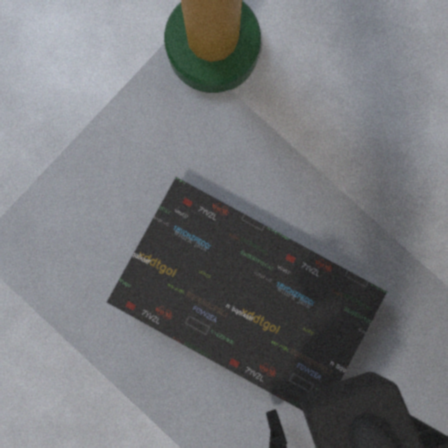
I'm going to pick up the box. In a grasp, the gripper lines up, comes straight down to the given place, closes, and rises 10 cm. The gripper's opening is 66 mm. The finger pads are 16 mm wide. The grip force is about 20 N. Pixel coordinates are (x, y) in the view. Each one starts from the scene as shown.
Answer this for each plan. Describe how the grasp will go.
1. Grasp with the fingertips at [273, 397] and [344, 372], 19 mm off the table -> It slips out as the fingers close.
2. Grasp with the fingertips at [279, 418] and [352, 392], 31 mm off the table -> It slips out as the fingers close.
